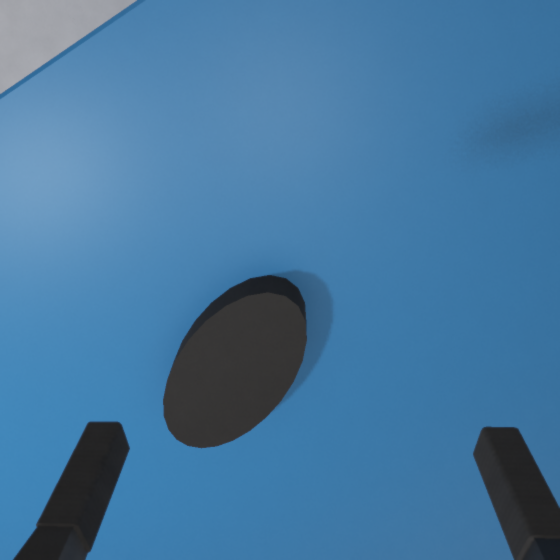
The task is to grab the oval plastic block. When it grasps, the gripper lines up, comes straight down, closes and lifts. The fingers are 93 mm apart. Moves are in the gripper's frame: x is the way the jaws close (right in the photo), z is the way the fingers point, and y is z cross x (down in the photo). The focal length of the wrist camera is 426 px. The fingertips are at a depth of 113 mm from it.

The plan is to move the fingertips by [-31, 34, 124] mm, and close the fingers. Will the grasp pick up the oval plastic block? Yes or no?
No

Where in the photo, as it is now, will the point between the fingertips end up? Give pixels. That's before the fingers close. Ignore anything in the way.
[242, 286]

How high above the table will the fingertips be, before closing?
10 mm

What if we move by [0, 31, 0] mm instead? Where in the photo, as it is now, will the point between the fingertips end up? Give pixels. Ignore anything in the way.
[298, 503]
